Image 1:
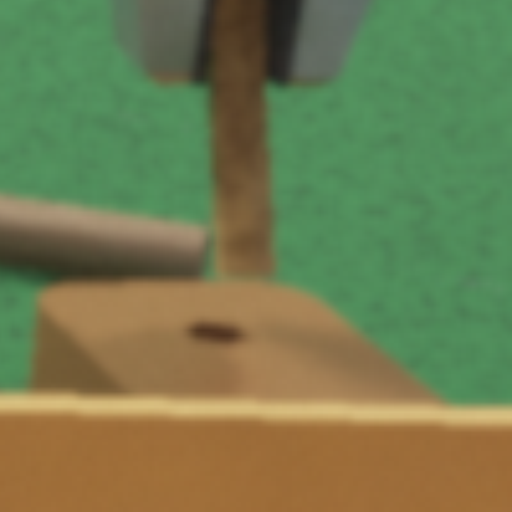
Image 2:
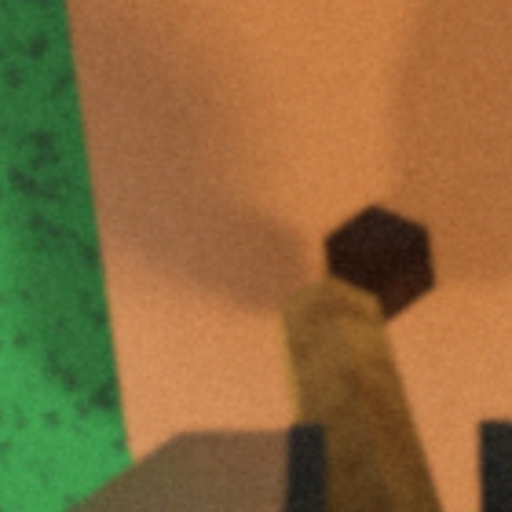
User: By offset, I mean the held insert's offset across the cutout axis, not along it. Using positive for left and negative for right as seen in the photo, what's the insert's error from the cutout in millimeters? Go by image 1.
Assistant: -2.8 mm
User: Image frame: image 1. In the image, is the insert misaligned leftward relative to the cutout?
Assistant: No
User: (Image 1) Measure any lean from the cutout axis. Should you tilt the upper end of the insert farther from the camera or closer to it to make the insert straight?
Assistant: closer
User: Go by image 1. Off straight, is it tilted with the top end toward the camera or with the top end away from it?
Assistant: Top away
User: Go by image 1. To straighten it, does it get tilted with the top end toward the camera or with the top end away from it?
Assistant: Top toward
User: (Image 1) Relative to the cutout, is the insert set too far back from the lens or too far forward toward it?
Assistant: Too far back from the lens, 3.8 mm.
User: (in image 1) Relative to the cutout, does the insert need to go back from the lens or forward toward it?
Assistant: Forward toward the lens, 3.8 mm.
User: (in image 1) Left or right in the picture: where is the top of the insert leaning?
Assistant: Left
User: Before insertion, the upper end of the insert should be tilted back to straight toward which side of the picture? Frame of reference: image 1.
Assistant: Right
